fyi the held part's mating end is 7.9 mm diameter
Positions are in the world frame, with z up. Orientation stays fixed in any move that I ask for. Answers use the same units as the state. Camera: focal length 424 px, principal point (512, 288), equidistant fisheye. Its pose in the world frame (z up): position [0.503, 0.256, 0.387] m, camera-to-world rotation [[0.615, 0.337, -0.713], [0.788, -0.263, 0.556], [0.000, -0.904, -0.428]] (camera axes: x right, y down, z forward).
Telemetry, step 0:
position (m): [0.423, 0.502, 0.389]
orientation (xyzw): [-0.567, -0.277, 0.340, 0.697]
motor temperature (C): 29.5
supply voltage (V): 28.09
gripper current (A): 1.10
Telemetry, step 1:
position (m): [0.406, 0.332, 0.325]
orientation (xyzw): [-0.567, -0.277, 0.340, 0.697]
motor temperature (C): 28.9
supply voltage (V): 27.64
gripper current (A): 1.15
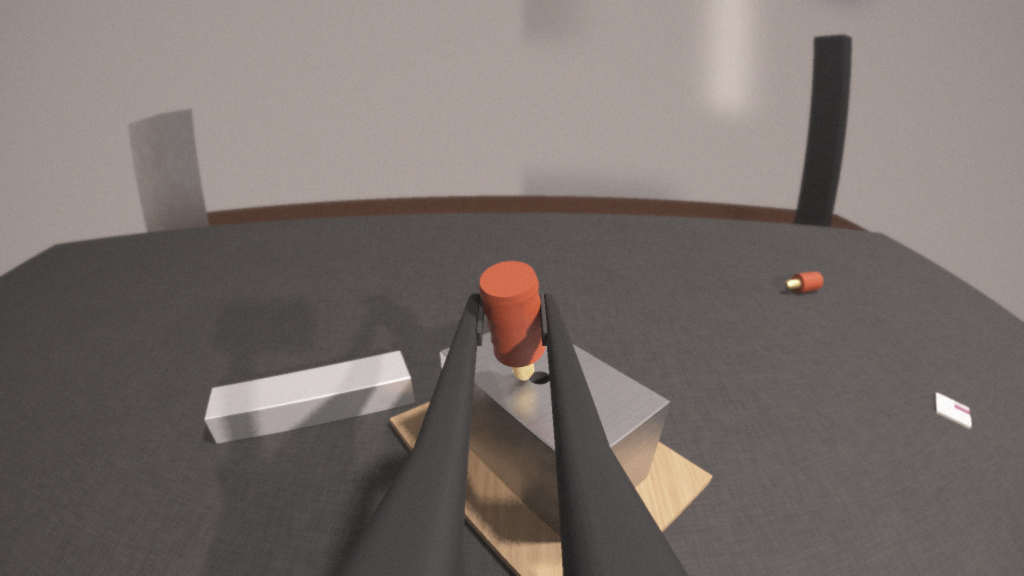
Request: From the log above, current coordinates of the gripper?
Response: [0.406, 0.332, 0.325]
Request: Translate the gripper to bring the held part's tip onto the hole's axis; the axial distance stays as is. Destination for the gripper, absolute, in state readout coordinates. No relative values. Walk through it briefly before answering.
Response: Now at [0.406, 0.332, 0.325]
Move by [0.003, 0.005, 0.000]
x: 0.406 + 0.003 = 0.409
y: 0.332 + 0.005 = 0.337
z: 0.325 + 0.000 = 0.325
Answer: [0.409, 0.337, 0.325]
